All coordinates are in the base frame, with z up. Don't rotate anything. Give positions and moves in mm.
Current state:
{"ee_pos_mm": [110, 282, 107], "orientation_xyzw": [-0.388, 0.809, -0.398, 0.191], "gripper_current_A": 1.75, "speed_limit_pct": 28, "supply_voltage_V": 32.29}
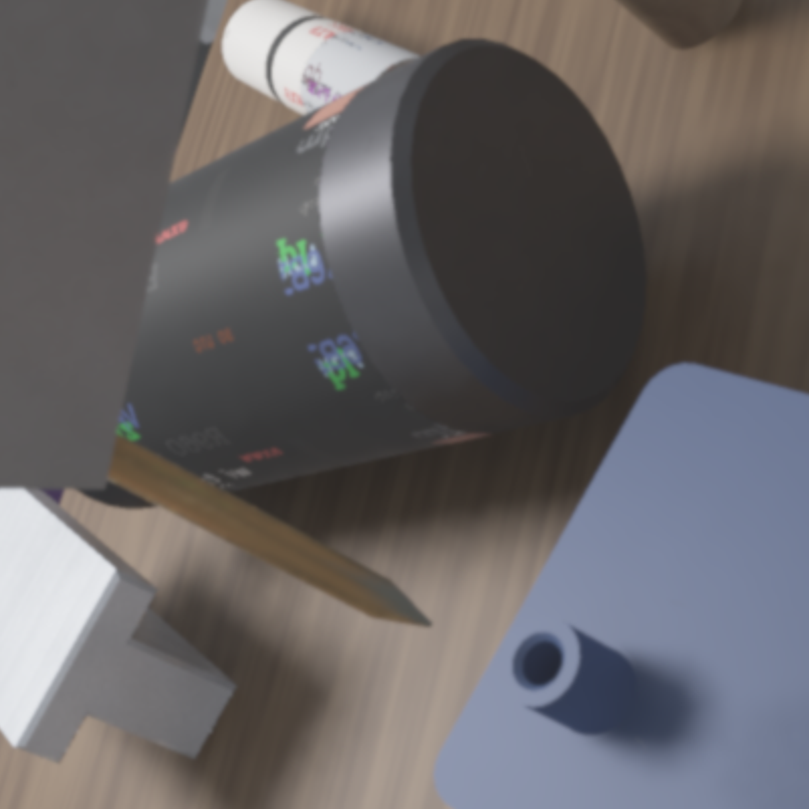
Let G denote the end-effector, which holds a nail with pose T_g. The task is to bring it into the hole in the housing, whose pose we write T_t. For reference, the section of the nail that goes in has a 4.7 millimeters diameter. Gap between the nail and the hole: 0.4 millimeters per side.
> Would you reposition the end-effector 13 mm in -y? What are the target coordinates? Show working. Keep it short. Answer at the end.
Now at [110, 282, 107]
Move by [0, -13, 0]
x: 110 + 0 = 110
y: 282 - 13 = 269
z: 107 + 0 = 107
Answer: [110, 269, 107]
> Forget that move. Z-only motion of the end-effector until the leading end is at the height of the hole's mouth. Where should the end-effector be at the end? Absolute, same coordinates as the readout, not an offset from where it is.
[110, 282, 91]
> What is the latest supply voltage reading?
32.29 V
